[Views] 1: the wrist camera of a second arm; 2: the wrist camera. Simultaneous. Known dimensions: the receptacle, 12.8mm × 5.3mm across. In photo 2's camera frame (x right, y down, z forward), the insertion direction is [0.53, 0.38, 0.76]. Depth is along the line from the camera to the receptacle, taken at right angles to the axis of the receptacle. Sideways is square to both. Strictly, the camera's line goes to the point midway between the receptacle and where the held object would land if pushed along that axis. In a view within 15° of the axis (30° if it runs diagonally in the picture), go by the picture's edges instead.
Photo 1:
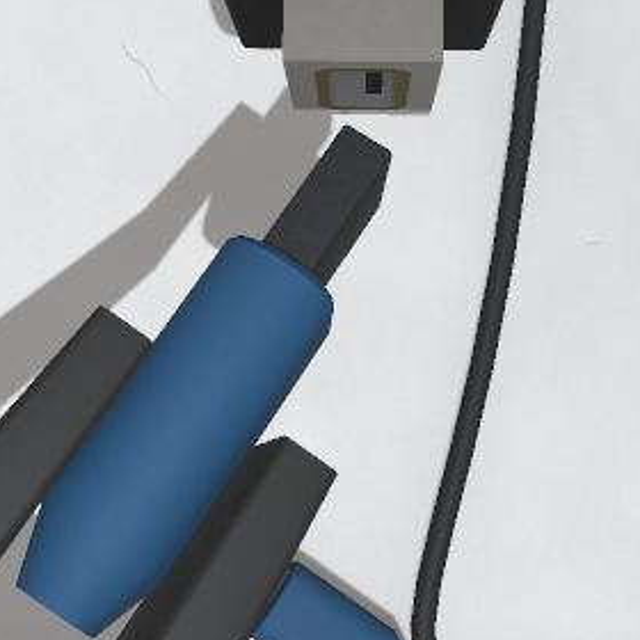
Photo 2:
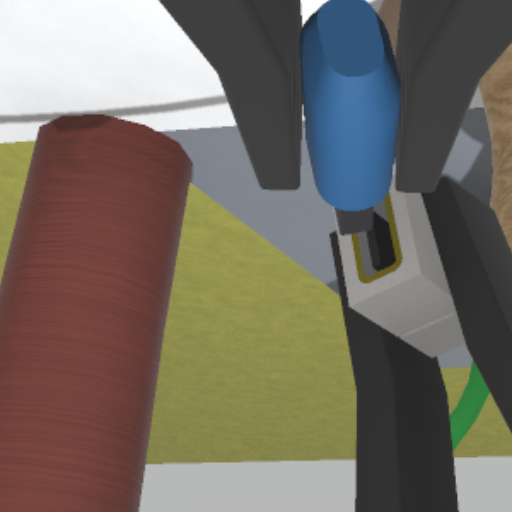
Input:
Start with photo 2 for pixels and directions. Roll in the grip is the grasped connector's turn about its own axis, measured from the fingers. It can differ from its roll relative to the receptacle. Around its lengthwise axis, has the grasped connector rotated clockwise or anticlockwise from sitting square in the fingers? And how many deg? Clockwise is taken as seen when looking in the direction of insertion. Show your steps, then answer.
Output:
Across its tip, its midline runs from [331, 197] to [363, 191]
Square in the fingers, that would run from [331, 193] to [363, 194]
So it's rolled about 13° anticlockwise
So: 13° anticlockwise

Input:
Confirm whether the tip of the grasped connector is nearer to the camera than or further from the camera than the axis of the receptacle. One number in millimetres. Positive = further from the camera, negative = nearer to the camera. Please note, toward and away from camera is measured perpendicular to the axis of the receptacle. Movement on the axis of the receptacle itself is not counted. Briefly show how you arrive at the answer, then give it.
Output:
Photo 2: tip at [347, 194], receptacle at [373, 232]
Photo 1: tip at [363, 165], receptacle at [362, 90]
Let g be the gap along the axis, d the offset away from photo 2's camera, and s the offset downward in photo 2
s ≈ -2.1 mm
In photo 2 it looks 6.1 mm out along the axis: 0.67 g + 0.74 d + 0.01 s = 6.1
In photo 1 it looks 6.2 mm out along the axis: 0.98 g + 0.18 d - 0.12 s = 6.2
Solving: g = 5.5 mm, d = 3.3 mm
So: 3.3

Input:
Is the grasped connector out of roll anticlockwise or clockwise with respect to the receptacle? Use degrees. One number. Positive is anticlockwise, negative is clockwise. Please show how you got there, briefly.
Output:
Across its tip, its midline runs from [331, 197] to [363, 191]
Matched to the receptacle, that would run from [331, 197] to [363, 191]
So it's rolled about 0°
So: 0

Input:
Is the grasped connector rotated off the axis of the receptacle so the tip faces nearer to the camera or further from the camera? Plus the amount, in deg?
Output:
30° further

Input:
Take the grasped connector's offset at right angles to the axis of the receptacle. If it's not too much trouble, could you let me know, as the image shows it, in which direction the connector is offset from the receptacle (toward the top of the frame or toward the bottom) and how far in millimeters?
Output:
Toward the top of the frame, 2.1 mm

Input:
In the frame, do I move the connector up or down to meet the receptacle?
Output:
down

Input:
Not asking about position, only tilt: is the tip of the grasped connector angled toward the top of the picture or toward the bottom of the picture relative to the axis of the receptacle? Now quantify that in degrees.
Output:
18° down

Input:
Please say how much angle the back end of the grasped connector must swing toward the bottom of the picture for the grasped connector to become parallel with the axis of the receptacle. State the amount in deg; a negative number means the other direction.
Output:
18

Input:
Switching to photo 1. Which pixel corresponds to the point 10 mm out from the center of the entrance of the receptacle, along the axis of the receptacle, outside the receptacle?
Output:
[361, 215]

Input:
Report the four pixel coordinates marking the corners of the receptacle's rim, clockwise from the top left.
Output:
[327, 71], [398, 72], [393, 107], [331, 106]

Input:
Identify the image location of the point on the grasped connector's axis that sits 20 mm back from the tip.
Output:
[224, 367]

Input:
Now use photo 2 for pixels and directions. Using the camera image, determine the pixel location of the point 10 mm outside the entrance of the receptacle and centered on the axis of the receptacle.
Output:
[333, 203]

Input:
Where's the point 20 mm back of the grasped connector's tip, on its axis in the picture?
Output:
[348, 129]

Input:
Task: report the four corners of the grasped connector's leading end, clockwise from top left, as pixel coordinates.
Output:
[323, 158], [354, 153], [372, 230], [340, 236]

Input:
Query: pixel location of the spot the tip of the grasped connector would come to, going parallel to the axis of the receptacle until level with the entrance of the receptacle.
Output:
[368, 210]

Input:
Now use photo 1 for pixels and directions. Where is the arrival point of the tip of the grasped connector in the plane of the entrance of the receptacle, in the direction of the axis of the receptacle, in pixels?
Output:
[364, 101]

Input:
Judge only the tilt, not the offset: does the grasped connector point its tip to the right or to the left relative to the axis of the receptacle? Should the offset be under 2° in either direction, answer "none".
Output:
Right

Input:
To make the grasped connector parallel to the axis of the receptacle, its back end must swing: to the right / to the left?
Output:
Right
